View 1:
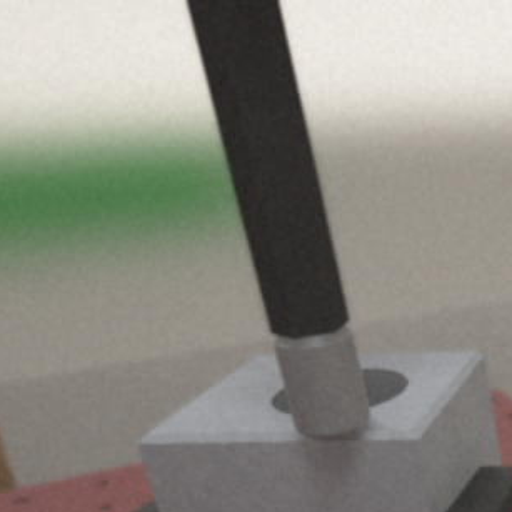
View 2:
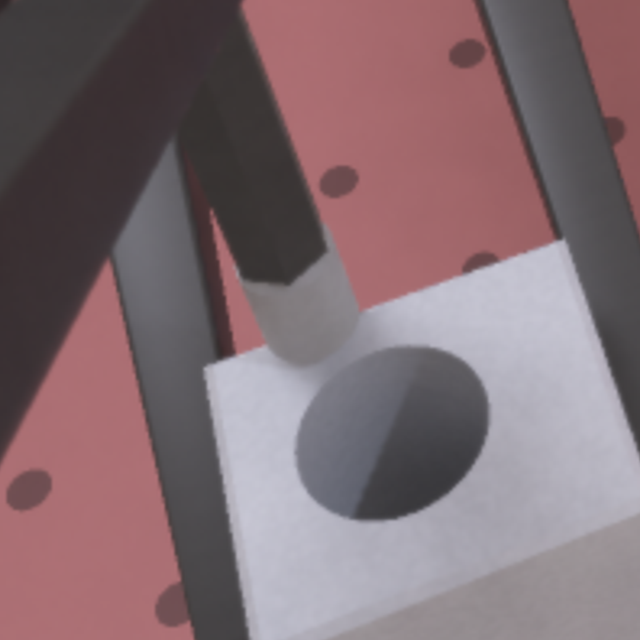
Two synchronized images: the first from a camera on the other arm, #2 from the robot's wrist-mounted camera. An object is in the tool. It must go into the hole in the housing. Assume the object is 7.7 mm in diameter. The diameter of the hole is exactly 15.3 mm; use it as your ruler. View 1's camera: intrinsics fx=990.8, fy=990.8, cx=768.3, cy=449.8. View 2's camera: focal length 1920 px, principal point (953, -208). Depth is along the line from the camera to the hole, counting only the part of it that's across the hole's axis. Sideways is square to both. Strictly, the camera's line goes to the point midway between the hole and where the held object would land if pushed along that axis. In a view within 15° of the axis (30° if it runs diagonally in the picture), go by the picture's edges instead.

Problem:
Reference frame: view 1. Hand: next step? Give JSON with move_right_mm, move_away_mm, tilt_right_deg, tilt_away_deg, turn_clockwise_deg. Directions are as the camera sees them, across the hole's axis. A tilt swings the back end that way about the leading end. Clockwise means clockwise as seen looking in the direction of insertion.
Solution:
{"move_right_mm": 1.5, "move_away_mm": 12.4, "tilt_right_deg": 1, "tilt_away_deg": 0, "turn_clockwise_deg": 0}
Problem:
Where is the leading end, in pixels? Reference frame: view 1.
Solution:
(335, 429)
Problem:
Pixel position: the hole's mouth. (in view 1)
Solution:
(341, 390)
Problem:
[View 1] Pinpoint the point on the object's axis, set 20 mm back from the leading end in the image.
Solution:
(291, 246)
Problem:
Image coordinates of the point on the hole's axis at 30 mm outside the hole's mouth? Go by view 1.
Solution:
(283, 128)
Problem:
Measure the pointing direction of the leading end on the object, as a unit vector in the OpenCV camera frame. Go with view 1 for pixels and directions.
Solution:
[0.03, 0.90, 0.43]
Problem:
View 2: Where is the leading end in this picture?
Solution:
(314, 328)
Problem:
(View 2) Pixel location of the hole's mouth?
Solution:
(393, 430)
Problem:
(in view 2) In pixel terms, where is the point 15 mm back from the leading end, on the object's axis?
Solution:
(271, 221)
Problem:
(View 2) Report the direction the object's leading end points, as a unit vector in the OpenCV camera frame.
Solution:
[0.00, 0.74, 0.67]
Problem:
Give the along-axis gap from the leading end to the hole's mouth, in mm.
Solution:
0.2
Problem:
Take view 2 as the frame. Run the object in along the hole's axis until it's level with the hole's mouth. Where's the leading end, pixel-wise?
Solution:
(314, 329)
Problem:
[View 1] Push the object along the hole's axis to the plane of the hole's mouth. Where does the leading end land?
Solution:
(335, 430)
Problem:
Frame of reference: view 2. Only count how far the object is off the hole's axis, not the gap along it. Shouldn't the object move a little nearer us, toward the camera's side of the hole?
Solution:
Yes
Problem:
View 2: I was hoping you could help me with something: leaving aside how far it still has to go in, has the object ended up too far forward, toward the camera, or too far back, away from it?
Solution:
back
